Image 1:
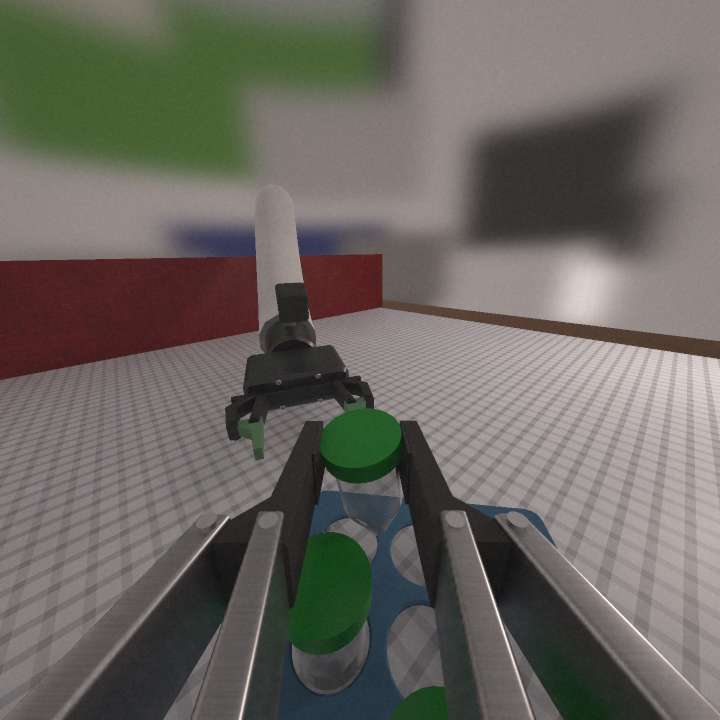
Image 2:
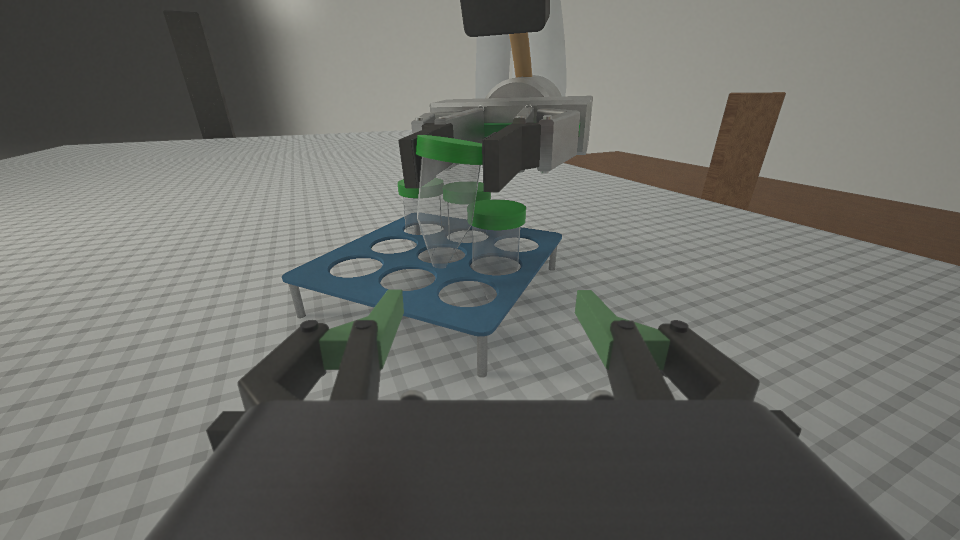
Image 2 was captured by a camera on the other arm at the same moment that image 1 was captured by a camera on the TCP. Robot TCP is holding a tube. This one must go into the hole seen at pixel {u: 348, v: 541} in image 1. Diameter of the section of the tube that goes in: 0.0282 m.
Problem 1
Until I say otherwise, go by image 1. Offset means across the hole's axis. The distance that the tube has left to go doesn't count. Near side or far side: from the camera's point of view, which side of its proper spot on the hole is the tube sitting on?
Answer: Near side

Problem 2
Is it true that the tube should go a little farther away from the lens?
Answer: Yes

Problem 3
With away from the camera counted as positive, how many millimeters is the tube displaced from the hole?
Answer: -2.1 mm

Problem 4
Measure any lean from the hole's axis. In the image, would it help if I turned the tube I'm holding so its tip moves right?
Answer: No

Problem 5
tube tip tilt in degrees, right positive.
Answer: 7.4

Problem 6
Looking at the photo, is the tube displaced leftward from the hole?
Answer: No

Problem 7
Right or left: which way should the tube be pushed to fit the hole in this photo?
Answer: It should be pushed to the left.

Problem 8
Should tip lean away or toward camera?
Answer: toward

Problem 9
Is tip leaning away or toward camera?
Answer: away

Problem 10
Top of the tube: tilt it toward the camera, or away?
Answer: Away
